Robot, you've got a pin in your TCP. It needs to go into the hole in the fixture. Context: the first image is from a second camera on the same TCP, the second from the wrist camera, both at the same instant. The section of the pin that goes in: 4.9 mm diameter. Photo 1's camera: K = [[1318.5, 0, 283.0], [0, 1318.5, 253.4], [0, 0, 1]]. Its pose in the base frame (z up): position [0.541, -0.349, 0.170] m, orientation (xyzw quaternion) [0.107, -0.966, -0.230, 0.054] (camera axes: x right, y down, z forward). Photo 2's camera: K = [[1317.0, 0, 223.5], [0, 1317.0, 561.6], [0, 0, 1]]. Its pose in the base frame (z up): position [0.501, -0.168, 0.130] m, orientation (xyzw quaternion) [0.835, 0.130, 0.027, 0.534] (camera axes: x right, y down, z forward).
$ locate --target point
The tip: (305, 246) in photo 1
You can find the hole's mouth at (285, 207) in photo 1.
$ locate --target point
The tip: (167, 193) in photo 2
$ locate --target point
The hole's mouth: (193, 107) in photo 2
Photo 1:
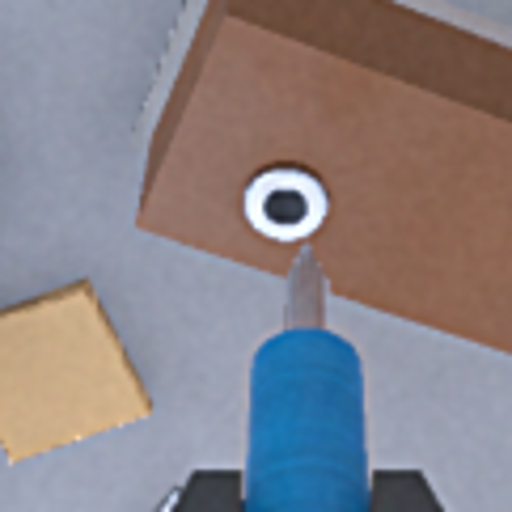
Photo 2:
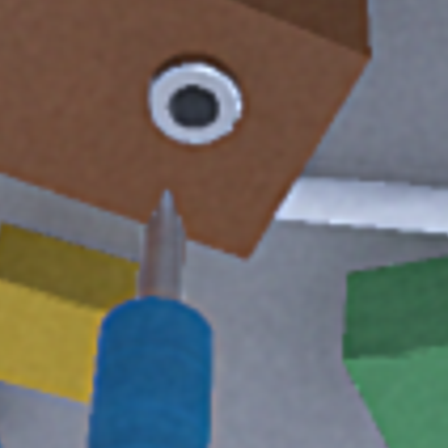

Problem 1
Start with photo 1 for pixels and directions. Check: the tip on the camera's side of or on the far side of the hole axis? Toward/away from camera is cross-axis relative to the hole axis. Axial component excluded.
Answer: camera's side

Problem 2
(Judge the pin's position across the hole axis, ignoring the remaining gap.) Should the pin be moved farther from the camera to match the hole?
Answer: Yes

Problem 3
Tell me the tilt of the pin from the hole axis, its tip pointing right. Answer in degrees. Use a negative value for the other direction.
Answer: 0.0

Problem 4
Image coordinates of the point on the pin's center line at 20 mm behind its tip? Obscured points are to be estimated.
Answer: (306, 356)

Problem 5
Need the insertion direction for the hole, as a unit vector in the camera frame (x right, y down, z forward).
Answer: [0.01, -0.59, 0.81]

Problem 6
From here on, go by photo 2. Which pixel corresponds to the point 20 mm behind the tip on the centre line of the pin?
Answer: (157, 322)

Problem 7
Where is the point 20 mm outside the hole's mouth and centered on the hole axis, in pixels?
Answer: (186, 226)

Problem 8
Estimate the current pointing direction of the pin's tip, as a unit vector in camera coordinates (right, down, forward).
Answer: [0.03, -0.82, 0.57]

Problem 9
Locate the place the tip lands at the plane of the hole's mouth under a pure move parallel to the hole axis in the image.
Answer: (172, 125)

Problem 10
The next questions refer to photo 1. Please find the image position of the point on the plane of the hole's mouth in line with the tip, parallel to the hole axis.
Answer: (305, 191)

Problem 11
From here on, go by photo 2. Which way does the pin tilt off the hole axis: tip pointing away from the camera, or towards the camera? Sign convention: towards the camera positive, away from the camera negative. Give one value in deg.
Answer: 0.0

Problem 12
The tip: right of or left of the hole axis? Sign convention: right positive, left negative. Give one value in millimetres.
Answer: -2.4

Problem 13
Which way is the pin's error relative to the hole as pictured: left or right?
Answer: Left
